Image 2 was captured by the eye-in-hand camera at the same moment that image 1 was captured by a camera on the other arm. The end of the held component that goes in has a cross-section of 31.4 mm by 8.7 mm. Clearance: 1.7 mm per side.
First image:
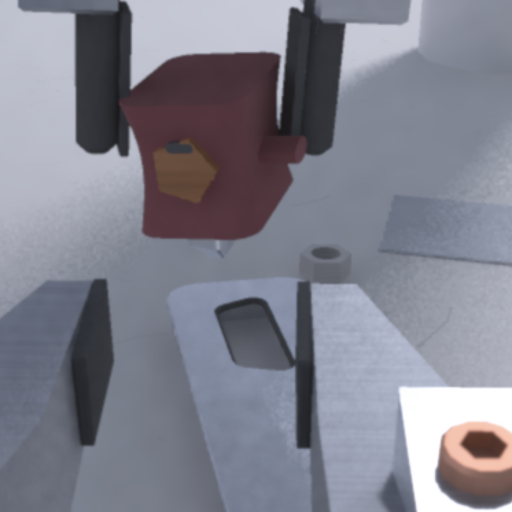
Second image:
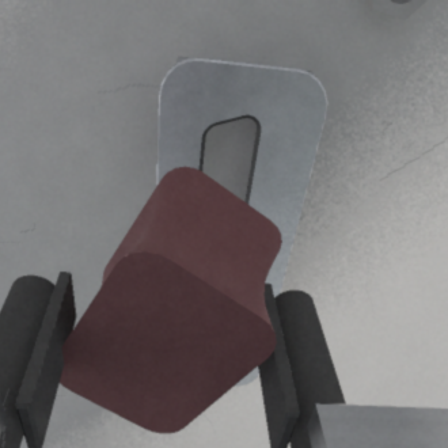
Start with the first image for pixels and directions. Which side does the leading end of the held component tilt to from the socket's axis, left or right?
Right
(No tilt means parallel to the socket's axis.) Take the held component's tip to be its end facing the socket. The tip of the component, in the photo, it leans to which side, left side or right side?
right
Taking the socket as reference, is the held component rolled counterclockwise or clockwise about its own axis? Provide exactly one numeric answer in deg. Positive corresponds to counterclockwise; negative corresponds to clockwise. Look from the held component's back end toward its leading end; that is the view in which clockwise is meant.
-28
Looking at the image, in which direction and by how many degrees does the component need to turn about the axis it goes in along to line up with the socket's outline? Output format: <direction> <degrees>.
counterclockwise 28
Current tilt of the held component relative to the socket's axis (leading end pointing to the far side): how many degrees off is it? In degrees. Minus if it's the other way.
1
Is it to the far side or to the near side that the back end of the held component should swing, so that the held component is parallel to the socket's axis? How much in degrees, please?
Far side, 1°
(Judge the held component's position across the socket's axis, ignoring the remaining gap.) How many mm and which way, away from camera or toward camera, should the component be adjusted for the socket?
2.6 mm away from the camera.
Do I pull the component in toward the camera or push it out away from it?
Push it out away from the camera, 2.6 mm.
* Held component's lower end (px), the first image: [225, 241]
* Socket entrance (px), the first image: [251, 332]
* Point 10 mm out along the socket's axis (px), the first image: [252, 295]
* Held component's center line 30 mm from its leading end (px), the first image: [208, 114]
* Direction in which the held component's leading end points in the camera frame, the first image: [0.10, 0.88, 0.46]
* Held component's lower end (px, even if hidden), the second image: [194, 239]
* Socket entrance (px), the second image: [224, 186]
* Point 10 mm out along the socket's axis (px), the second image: [224, 204]
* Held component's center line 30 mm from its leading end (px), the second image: [165, 326]
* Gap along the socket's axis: 24.8 mm
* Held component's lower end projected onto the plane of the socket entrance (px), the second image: [198, 188]
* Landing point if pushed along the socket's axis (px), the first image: [225, 337]
